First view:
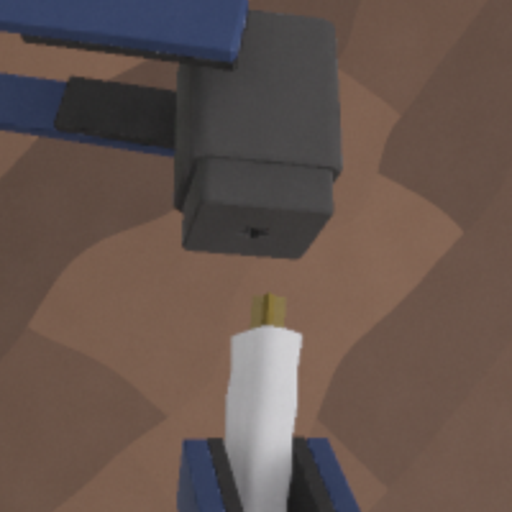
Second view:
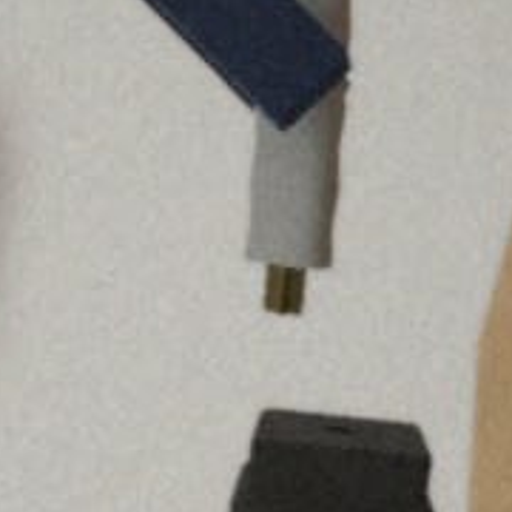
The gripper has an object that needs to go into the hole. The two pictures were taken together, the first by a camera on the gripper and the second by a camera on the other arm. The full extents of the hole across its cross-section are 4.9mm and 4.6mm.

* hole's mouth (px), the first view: (254, 233)
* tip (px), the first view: (269, 297)
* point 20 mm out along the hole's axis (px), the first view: (253, 368)
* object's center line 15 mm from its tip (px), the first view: (260, 408)
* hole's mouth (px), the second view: (341, 430)
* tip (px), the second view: (283, 312)
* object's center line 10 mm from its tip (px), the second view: (291, 221)
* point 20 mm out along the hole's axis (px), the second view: (360, 249)
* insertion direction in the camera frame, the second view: [-0.07, 0.98, 0.16]
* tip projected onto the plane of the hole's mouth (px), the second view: (272, 421)
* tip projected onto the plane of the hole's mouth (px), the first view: (269, 212)
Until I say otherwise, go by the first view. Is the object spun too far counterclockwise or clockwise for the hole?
Clockwise
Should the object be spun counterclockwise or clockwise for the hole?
Counterclockwise
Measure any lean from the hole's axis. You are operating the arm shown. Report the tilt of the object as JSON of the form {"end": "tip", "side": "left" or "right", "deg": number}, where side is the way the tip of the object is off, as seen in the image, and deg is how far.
{"end": "tip", "side": "right", "deg": 4}
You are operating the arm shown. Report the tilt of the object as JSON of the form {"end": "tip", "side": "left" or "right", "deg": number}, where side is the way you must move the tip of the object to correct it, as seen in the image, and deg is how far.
{"end": "tip", "side": "left", "deg": 4}
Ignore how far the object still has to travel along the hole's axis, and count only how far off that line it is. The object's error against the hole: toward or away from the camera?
Toward
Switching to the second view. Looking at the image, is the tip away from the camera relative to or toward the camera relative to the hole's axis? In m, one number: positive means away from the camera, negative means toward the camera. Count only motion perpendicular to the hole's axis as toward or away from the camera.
0.0004
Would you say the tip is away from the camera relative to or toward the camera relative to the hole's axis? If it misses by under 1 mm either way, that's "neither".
neither
